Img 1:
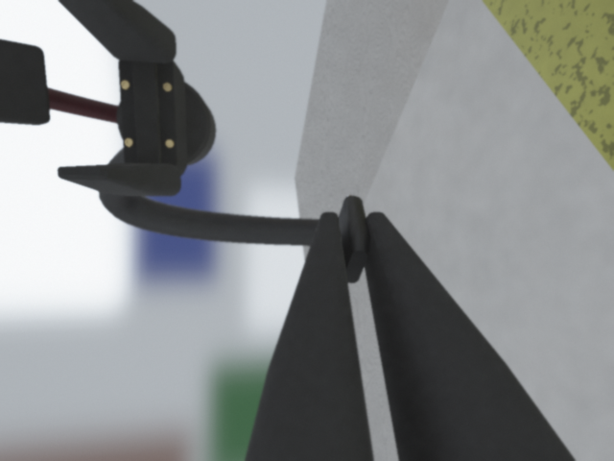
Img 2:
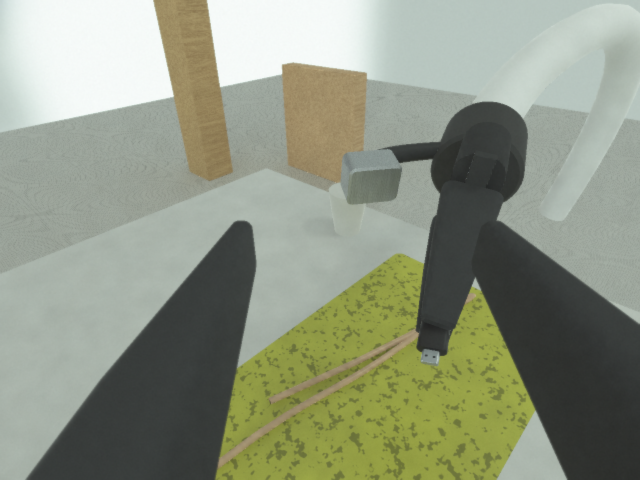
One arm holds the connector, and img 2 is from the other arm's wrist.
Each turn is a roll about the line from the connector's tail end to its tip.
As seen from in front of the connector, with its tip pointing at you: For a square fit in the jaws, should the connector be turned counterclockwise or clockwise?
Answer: clockwise
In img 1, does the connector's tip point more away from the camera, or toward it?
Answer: away
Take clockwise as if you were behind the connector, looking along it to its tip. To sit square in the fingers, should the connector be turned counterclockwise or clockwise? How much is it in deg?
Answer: counterclockwise, 14 degrees
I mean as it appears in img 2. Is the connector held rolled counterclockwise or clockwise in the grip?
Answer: counterclockwise
